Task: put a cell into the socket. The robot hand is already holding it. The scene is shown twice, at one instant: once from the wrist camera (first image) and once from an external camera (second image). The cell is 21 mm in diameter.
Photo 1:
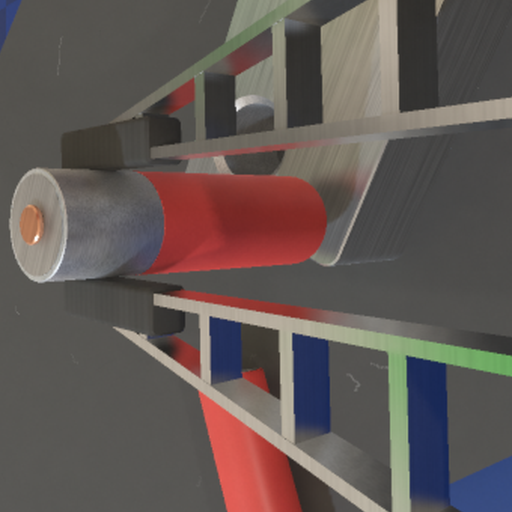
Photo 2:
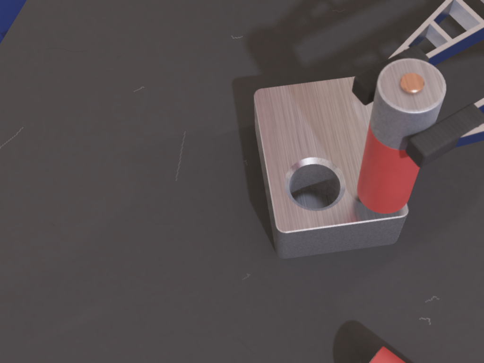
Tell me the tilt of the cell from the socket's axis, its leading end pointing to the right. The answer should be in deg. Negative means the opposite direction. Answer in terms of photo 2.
+1
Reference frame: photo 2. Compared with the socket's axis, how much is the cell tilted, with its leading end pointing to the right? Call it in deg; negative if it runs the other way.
+1
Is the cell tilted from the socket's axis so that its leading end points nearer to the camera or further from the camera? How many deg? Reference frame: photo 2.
0 deg
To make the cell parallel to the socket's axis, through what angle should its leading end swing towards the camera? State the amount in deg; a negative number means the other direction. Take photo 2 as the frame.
0
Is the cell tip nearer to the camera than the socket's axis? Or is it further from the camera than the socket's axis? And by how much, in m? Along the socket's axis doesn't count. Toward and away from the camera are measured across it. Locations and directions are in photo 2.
nearer, 0.001 m
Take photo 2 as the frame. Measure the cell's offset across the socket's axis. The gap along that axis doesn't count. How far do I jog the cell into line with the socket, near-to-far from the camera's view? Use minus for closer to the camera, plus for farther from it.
+1 mm
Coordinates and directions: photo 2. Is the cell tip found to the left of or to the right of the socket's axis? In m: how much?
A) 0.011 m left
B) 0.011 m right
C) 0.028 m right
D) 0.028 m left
C
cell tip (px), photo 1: [288, 219]
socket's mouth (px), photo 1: [247, 142]
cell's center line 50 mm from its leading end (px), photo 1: [121, 223]
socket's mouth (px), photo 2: [315, 183]
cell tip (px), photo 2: [383, 190]
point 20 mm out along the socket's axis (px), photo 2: [317, 159]
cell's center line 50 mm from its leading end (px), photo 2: [402, 120]
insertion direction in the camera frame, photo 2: [0.04, 0.48, 0.88]
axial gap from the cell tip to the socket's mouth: 0.008 m
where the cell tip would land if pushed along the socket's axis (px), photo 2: [380, 199]
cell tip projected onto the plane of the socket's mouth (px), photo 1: [309, 219]
